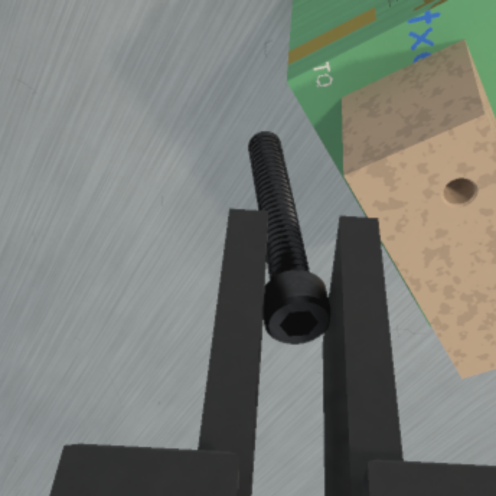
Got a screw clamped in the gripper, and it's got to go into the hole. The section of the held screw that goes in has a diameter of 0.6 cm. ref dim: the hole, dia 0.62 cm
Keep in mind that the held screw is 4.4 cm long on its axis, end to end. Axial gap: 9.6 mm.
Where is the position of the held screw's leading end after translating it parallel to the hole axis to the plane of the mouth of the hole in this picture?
[267, 115]
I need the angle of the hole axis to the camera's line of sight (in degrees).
37°
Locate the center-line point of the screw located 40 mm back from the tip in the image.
[295, 305]
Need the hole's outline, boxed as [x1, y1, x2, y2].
[443, 179, 475, 205]
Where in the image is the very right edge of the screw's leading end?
[280, 142]
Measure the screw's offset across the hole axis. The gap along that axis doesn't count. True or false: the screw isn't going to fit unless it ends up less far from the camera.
False
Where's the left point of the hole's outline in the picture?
[443, 194]
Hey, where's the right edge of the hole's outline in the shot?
[475, 191]
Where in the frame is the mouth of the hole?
[459, 192]
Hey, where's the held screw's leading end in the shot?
[264, 145]
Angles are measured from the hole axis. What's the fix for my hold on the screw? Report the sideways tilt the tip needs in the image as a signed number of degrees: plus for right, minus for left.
9°
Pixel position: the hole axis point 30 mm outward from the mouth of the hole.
[480, 298]
